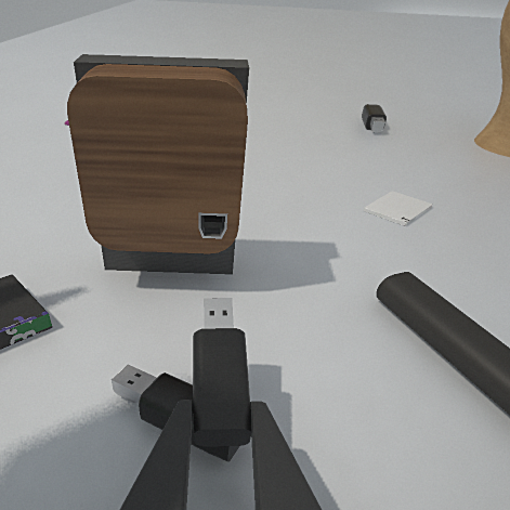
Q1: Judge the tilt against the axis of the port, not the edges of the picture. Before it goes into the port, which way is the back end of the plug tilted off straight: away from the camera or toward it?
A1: The back end is tilted 14° away from the camera.
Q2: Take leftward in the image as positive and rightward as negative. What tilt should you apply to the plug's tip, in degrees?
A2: -2°
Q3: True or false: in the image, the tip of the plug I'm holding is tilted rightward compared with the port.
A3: False
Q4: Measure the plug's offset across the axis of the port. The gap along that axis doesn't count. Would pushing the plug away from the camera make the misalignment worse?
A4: Yes
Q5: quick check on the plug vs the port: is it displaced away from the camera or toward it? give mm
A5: away from the camera, 3.1 mm
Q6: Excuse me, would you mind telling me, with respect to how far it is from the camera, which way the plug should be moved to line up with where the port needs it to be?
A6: Nearer the camera
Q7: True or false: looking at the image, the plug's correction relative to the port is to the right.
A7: False
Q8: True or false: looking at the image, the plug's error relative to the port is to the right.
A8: True
